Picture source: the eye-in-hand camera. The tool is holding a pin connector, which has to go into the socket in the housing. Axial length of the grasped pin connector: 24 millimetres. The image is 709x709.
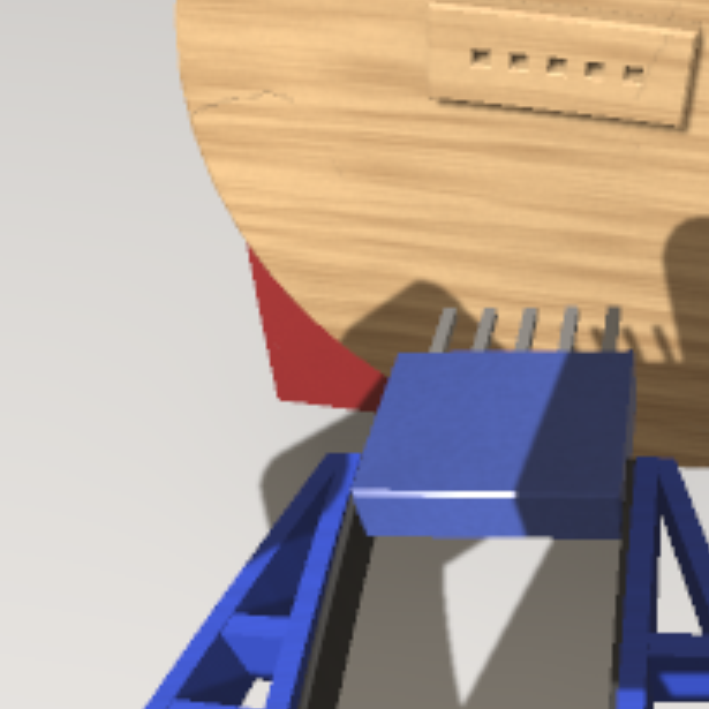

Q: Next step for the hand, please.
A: Tilt the pin connector's rear end 9° away from the camera, pivoting on its tip. Roll it 9° clockwise, as seen from its rear end. Shift the pin connector 2.4 mm left and 11.8 mm towards the camera. Then push it straight in.
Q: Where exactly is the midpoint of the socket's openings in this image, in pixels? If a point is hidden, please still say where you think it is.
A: (557, 67)
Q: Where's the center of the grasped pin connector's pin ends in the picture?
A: (531, 312)
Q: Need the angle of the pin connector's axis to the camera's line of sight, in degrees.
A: 36°
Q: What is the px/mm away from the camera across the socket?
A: 9.3
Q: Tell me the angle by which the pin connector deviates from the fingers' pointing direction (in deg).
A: 8°
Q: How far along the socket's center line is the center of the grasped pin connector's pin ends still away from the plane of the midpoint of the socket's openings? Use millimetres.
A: 19.6 mm
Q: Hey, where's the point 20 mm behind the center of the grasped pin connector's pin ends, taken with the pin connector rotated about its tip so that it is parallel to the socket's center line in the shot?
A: (496, 506)
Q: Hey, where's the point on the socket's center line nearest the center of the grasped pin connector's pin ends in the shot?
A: (524, 199)
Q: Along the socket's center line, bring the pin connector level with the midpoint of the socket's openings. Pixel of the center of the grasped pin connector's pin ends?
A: (559, 172)
